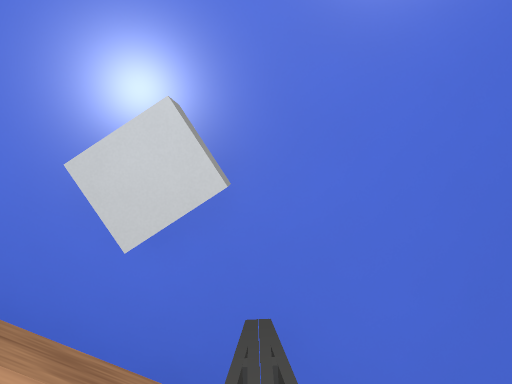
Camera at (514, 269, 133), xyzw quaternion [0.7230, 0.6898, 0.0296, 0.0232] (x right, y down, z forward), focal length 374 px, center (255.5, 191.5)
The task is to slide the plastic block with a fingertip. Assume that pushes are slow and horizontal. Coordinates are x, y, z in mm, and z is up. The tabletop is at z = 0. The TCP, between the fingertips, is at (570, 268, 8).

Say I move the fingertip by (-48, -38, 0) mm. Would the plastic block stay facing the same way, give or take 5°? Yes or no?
No

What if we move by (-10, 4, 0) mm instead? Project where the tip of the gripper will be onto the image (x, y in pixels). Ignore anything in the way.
(270, 297)
